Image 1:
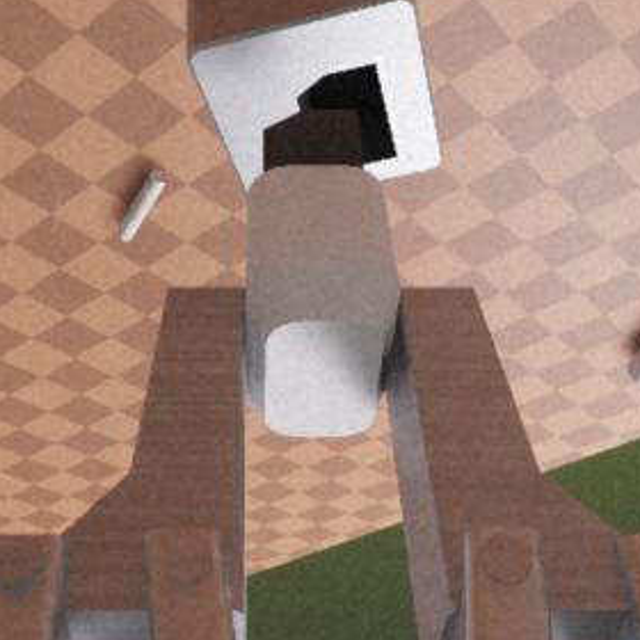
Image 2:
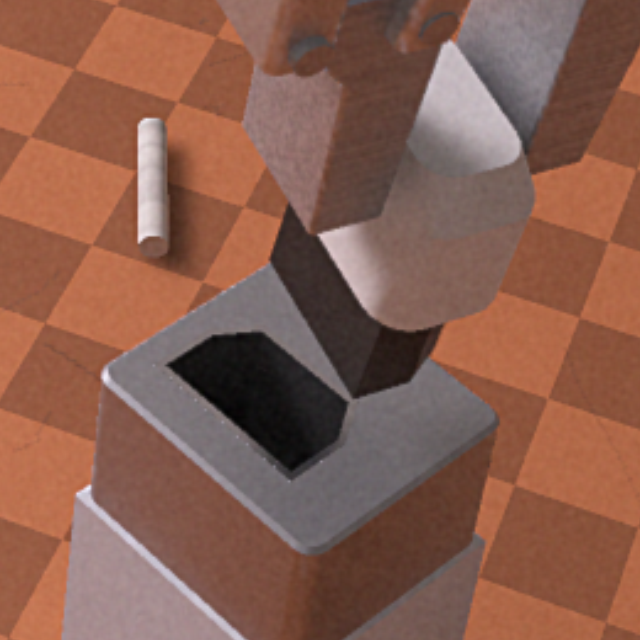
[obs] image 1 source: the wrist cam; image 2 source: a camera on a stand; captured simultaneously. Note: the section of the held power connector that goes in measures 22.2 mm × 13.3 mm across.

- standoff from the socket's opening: 15.0 mm
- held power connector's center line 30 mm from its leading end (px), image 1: (317, 319)
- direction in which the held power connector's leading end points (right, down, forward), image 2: [-0.19, 0.70, 0.69]

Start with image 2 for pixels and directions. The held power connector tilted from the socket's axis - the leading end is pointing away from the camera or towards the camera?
away

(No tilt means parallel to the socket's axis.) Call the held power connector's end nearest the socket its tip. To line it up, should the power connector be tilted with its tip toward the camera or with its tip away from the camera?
Tilt it 5.0° with its tip toward the camera.
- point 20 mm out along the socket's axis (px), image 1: (361, 213)

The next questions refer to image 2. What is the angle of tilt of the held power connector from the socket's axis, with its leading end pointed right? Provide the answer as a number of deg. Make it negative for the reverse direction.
-6.7

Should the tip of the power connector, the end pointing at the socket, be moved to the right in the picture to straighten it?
Yes
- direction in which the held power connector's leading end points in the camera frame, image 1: [0.00, -0.66, 0.75]
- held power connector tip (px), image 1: (306, 169)

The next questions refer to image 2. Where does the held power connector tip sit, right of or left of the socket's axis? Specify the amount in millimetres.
right, 9.5 mm

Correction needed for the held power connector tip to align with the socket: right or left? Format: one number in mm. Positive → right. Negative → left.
-9.5
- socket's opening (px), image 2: (266, 392)
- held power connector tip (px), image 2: (356, 316)
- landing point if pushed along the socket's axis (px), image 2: (341, 399)
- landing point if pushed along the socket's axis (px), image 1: (298, 101)
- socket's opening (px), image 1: (346, 121)

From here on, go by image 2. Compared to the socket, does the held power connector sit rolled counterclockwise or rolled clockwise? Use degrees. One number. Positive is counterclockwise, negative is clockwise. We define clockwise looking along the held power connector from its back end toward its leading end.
-16.0
